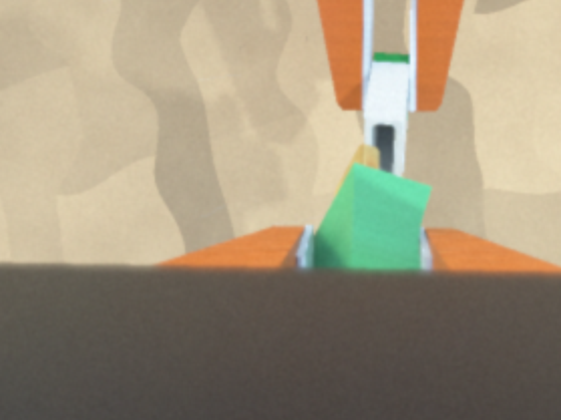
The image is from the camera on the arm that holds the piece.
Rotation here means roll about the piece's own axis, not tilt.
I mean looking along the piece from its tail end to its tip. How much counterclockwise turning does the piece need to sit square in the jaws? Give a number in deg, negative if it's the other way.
22
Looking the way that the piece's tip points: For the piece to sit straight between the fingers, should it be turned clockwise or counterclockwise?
counterclockwise
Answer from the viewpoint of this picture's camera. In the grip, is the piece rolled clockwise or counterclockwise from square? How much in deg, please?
22 degrees clockwise
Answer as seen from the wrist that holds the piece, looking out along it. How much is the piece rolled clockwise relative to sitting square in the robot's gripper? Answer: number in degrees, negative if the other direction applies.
22
